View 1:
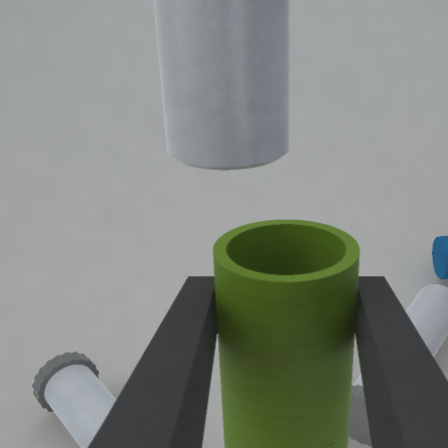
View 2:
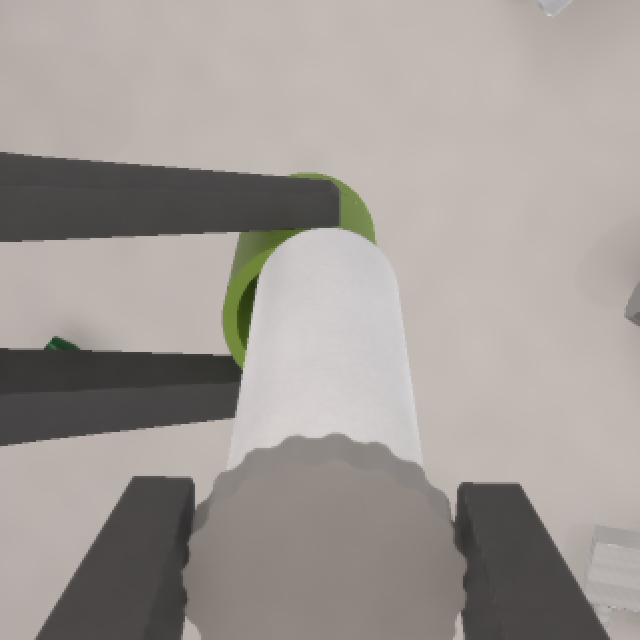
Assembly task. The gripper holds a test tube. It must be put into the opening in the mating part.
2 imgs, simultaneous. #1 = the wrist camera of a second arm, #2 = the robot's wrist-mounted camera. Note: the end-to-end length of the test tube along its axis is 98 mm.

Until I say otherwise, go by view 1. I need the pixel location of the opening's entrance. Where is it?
(286, 247)

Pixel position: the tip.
(228, 152)

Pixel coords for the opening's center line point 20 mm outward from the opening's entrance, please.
(286, 156)

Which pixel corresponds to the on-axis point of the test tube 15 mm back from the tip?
(225, 77)

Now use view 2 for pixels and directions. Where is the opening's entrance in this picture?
(302, 321)

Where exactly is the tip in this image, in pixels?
(327, 295)

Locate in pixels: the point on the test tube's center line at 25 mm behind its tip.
(326, 346)

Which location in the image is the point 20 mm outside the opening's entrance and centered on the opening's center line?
(300, 359)

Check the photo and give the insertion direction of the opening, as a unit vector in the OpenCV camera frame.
[0.03, -0.46, 0.89]

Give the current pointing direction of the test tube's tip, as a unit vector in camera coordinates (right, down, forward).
[0.03, -0.46, 0.89]

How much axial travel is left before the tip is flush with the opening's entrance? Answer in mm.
19.3 mm

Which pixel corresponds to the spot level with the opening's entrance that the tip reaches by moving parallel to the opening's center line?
(327, 262)

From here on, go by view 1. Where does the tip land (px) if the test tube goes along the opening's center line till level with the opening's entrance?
(232, 238)

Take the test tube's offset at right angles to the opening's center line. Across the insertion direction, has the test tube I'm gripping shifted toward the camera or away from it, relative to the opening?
It has shifted away from the camera.

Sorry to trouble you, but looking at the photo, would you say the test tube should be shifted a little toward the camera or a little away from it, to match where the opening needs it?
toward

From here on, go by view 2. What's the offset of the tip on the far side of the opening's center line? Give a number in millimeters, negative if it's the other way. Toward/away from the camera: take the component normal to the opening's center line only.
-12.0

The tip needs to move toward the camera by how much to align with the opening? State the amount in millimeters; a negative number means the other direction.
-12.0
